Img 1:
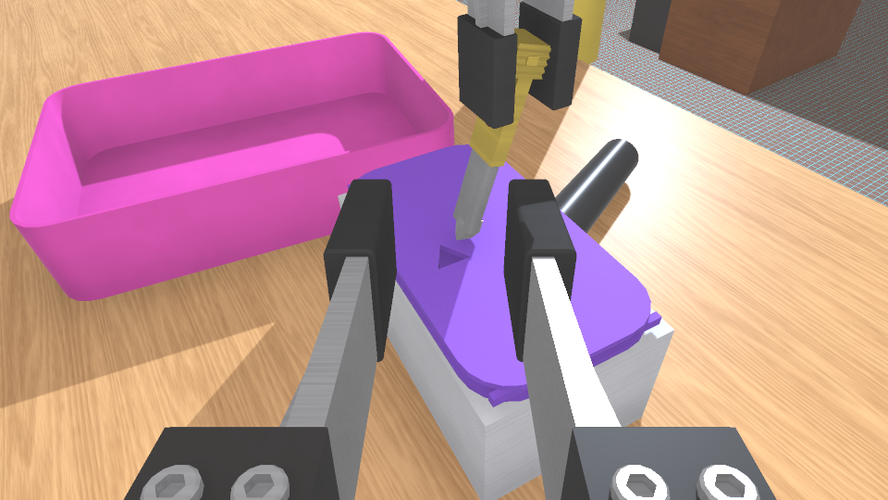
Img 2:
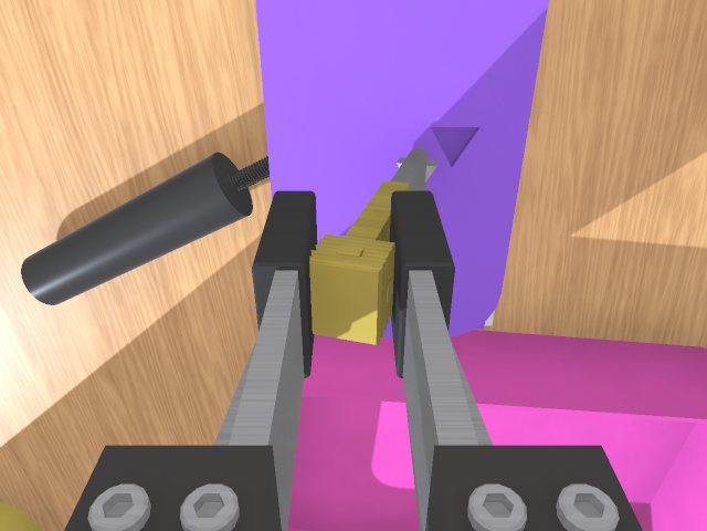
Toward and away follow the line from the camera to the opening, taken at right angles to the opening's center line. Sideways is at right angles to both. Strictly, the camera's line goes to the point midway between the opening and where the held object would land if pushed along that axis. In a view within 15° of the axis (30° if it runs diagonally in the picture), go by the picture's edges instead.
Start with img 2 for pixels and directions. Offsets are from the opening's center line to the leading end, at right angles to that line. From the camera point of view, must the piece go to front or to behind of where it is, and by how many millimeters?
To front, 2.9 mm
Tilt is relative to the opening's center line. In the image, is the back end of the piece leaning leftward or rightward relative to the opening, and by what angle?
Leftward, 13°
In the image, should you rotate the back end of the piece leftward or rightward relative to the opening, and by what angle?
Rightward, 13°
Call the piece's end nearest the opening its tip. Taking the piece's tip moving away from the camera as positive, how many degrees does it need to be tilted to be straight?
-9°
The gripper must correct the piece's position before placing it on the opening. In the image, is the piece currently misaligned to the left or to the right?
To the left
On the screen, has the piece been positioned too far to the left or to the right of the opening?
It has been positioned too far to the left.
